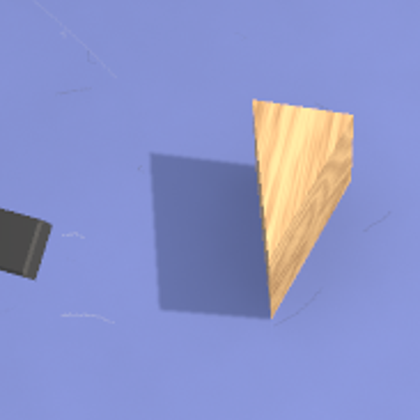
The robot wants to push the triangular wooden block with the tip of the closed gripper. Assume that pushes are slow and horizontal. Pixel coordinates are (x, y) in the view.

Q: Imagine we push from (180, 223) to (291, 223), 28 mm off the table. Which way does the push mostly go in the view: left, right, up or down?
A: right

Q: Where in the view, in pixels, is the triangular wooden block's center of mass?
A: (292, 189)

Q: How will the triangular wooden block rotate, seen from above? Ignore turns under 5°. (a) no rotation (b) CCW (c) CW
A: b
